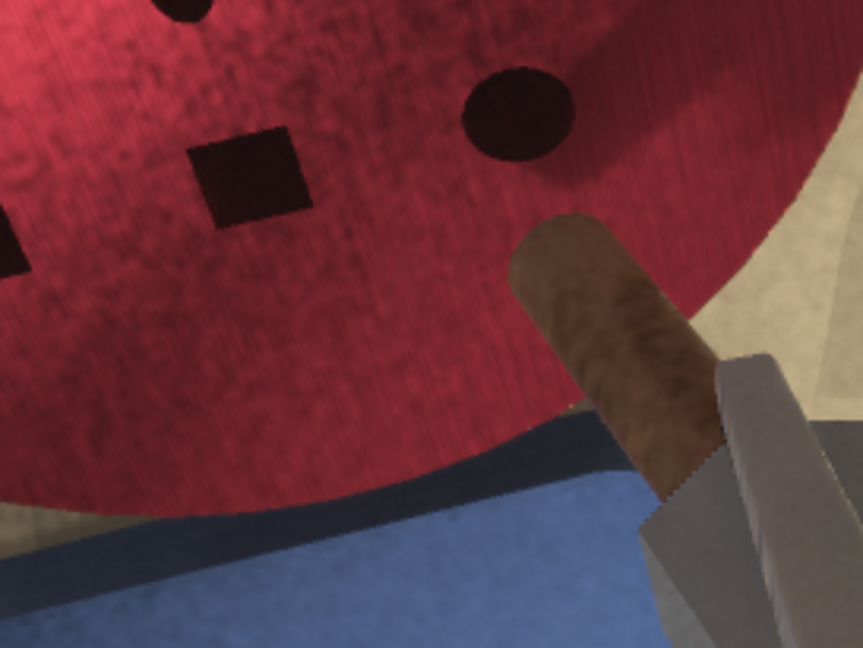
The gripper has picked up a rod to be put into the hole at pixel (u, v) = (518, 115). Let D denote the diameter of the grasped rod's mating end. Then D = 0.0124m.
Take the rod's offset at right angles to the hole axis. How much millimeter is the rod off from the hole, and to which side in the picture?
1.0 mm to the right
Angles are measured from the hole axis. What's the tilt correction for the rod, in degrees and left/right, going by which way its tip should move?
17° right
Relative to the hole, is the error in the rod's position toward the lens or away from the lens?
Away from the lens
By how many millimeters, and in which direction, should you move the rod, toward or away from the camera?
10.4 mm toward the camera
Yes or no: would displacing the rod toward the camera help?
Yes
